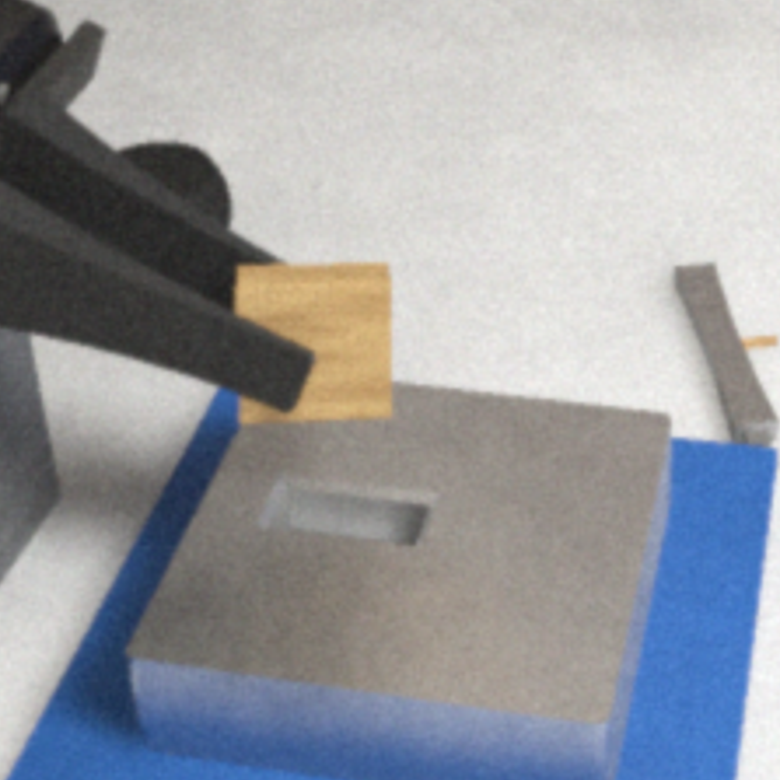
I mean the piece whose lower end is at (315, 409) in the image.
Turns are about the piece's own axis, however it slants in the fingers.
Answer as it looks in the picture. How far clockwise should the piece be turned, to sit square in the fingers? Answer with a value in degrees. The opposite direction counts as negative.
21
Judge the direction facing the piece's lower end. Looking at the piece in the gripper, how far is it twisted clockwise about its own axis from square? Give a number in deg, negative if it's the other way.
21
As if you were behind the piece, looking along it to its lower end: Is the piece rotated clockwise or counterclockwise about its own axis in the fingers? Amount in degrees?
21 degrees counterclockwise
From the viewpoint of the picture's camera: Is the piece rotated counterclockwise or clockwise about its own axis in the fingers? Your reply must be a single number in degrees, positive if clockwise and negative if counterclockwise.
-21
